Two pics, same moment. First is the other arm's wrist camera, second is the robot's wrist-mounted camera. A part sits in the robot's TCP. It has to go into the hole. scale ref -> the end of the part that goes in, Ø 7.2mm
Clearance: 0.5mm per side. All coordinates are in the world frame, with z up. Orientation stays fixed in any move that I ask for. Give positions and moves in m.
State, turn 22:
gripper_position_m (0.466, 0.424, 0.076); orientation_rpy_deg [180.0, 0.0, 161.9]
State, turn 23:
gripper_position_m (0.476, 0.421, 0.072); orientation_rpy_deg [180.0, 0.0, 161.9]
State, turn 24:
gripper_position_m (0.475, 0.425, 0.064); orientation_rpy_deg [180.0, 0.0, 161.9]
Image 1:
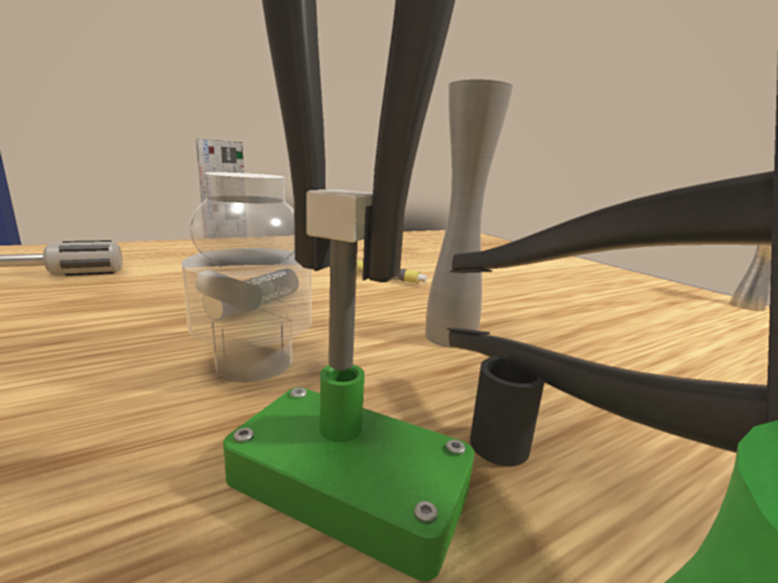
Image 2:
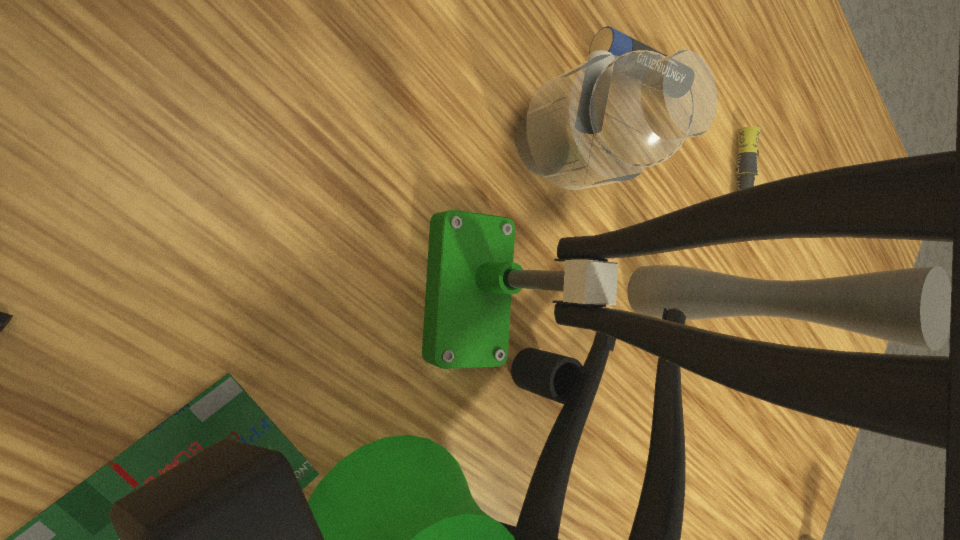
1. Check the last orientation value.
[180.0, 0.0, 161.9]
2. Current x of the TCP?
0.475
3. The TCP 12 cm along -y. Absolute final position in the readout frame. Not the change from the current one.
(0.475, 0.305, 0.064)
